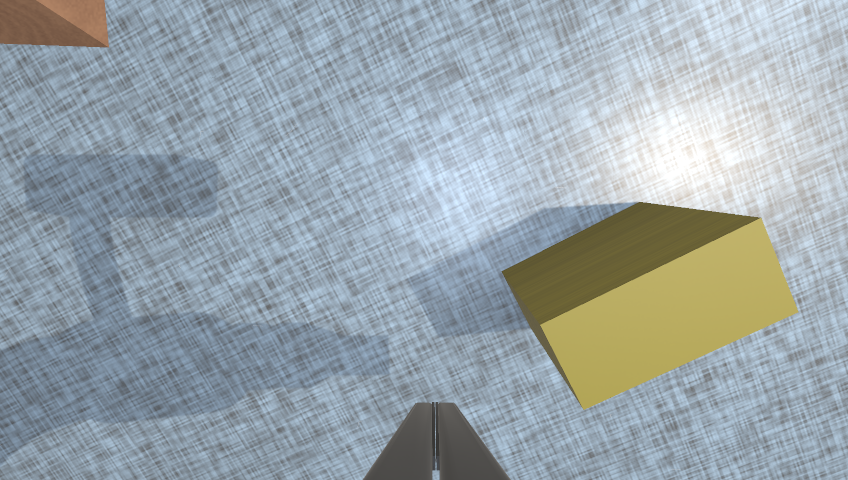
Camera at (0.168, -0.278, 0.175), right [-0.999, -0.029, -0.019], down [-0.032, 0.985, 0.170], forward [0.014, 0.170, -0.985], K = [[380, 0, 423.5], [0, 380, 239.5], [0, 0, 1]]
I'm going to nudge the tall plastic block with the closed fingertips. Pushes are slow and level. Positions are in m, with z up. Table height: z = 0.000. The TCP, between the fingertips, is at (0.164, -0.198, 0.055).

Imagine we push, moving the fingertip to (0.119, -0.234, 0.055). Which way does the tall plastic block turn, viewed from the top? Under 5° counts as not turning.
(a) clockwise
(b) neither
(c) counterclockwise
a

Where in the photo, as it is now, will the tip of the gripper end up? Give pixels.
(576, 313)

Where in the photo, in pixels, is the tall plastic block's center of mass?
(616, 287)

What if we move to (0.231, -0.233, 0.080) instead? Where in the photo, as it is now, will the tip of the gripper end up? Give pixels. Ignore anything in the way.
(194, 334)

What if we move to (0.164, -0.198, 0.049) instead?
(434, 398)

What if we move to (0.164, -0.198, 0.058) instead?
(435, 413)
